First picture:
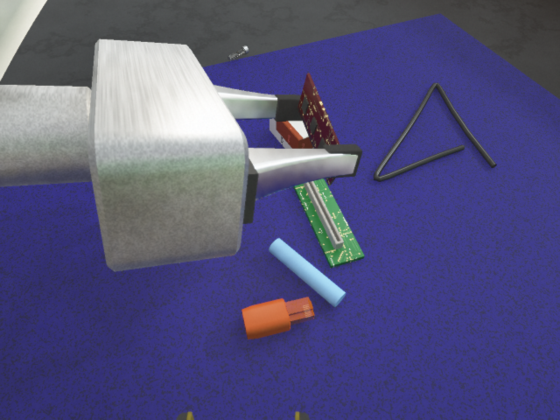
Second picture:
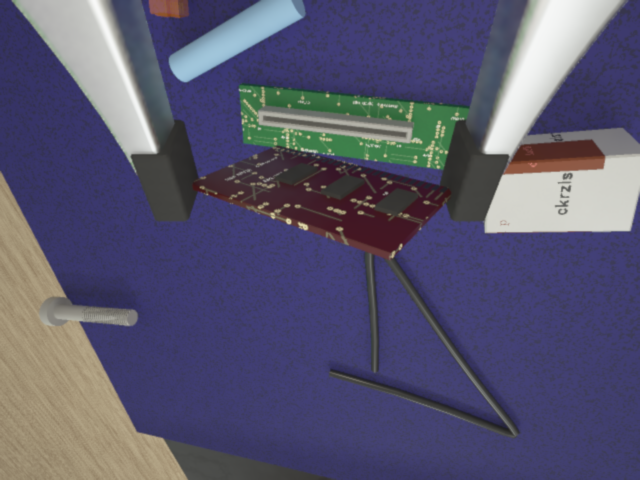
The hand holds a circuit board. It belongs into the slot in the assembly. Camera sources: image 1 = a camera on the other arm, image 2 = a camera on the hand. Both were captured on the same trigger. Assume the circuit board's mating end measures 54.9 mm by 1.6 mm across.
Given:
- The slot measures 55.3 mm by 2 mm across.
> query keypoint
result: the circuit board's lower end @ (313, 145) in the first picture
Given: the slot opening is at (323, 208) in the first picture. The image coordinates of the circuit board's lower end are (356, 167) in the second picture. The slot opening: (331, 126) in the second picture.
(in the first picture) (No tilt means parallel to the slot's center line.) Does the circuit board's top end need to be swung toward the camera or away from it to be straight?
The top end needs to be swung away from the camera.

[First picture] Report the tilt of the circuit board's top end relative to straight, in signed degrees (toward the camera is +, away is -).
+18°
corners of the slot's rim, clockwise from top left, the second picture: (263, 115), (405, 132), (404, 137), (263, 120)

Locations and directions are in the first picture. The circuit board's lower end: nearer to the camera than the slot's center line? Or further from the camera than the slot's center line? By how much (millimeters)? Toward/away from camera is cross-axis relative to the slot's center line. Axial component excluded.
further, 13.0 mm

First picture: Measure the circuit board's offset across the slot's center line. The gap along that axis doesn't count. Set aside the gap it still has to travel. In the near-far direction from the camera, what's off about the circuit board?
It's too far from the camera.
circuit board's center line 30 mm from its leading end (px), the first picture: (324, 120)
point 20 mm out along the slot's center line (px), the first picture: (326, 189)
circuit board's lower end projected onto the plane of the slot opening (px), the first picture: (307, 191)
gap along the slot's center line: 43.9 mm
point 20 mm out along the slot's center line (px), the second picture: (317, 145)
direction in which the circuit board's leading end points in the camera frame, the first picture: [-0.11, 0.29, 0.95]

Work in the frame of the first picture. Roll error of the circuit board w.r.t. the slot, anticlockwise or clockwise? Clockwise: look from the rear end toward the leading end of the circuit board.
anticlockwise

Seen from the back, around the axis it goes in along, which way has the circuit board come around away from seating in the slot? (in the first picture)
Counterclockwise
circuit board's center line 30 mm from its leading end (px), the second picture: (288, 207)
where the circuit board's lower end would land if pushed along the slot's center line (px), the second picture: (379, 118)

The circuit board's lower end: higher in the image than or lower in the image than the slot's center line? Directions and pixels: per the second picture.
higher

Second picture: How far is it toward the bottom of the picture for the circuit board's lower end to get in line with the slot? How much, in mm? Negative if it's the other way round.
+4.3
